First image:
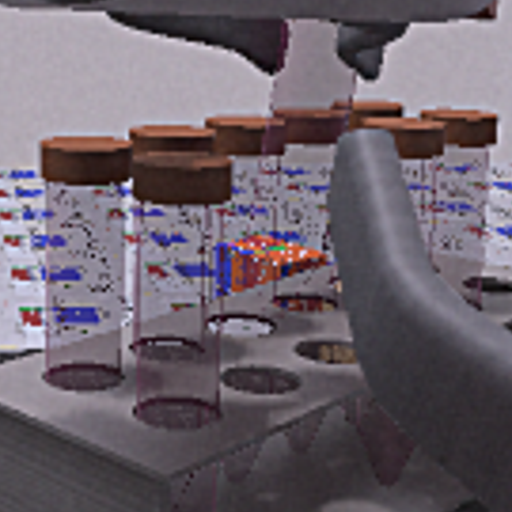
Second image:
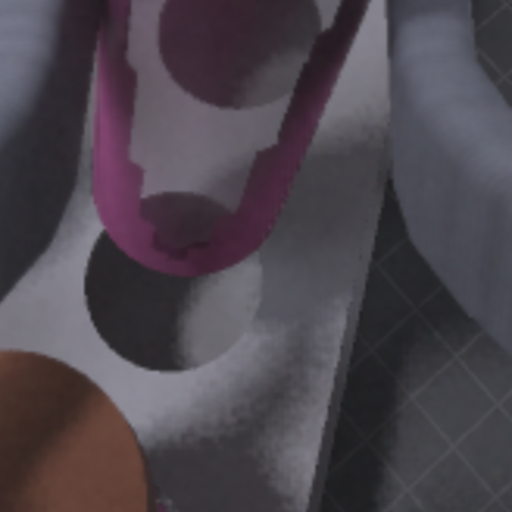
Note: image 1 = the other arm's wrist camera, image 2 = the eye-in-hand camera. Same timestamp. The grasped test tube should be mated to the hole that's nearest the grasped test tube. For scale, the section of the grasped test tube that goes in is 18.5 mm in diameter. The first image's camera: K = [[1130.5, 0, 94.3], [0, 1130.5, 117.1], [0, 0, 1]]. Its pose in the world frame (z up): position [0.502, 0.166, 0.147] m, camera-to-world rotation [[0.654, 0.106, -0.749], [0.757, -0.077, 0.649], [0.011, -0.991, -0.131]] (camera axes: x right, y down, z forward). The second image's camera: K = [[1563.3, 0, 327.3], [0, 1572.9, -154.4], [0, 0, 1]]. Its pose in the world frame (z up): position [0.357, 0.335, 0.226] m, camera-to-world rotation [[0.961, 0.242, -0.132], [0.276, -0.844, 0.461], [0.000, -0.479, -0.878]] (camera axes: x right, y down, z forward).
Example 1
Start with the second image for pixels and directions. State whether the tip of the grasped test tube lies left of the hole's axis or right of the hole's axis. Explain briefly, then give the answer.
Tip at (179, 225), hole at (173, 279)
Gap along the axis ≈ 16.1 mm
Pushed straight in, it lands at (190, 263)
Its miss has a component of 16.4 px right
Scale that way ≈ 8.88 px/mm
Offset = 16.4 / 8.88 = 1.8 mm
Answer: right

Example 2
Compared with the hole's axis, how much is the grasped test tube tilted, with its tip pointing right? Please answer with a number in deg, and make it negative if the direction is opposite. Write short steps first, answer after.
Tip at (179, 225)
50 mm back along its center line: (219, 46)
If it were straight, that would be at (123, 48)
The difference has a component of 95.0 px right
At about 13.16 px/mm, that's 95.0 / 13.16 = 7.2 mm
Its upper end leans asin(7.2 / 50) = 8° that way, so its tip points left
Answer: -8

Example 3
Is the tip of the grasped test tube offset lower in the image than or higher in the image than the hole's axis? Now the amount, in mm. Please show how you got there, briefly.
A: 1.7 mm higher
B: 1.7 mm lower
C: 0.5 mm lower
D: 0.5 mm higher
Tip at (179, 225), hole at (173, 279)
Gap along the axis ≈ 16.1 mm
Pushed straight in, it lands at (190, 263)
Its miss has a component of 15.2 px up in the image
Scale that way ≈ 9.01 px/mm
Offset = 15.2 / 9.01 = 1.7 mm
Answer: A
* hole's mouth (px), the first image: (260, 379)
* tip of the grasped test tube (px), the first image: (272, 315)
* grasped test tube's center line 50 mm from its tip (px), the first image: (308, 114)
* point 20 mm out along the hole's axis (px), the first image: (263, 299)
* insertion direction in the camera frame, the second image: [0.00, 0.48, 0.88]
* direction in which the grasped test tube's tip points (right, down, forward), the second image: [-0.14, 0.48, 0.87]
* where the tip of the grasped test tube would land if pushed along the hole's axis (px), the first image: (270, 378)
